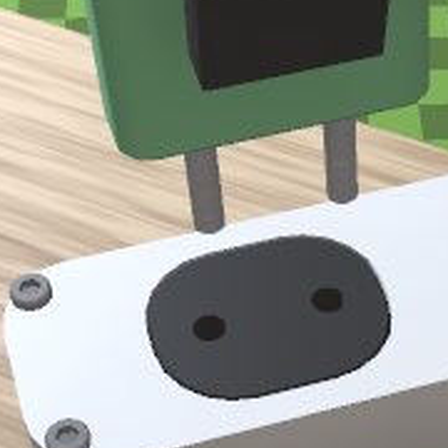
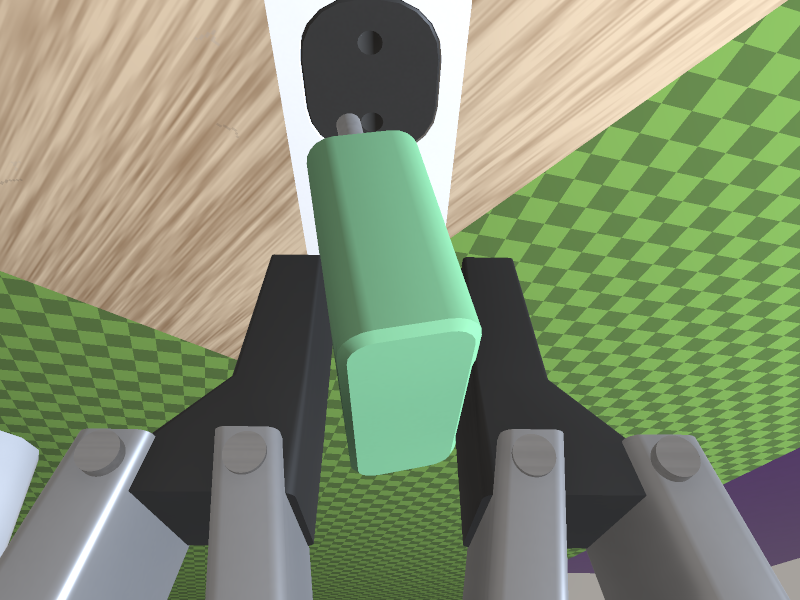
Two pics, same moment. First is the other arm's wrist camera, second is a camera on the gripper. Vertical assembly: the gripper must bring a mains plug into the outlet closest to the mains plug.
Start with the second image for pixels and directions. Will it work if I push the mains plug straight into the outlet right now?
Not yet. Tilt the mains plug's tail end 9 degrees left, pivoting on its tip. Move the mains plug 4.1 mm right and 0.9 mm closer to the camera. Then guide it straight in.
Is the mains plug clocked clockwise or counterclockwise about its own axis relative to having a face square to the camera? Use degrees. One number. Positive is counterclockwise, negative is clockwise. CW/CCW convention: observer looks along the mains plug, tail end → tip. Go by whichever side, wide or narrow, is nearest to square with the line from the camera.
-7
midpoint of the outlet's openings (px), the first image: [269, 313]
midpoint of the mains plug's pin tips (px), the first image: [276, 211]
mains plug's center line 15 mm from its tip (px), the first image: [268, 119]
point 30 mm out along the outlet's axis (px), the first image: [262, 172]
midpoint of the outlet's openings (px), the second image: [371, 84]
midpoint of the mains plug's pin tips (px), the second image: [350, 165]
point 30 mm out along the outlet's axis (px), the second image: [372, 175]
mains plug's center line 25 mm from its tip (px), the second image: [372, 261]
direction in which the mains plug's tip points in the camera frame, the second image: [-0.20, -0.78, 0.59]
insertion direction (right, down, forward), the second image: [-0.04, -0.80, 0.61]
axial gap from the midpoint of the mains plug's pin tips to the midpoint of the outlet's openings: 26.1 mm
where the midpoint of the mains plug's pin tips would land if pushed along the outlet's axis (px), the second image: [352, 88]
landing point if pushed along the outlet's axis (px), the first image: [281, 332]
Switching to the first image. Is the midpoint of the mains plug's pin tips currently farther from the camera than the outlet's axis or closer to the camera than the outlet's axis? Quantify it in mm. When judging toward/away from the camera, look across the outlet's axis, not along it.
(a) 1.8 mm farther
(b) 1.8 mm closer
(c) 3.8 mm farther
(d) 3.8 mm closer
d
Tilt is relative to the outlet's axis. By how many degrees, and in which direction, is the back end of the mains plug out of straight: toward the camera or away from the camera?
9°, away from the camera
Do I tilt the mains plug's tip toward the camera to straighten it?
No.
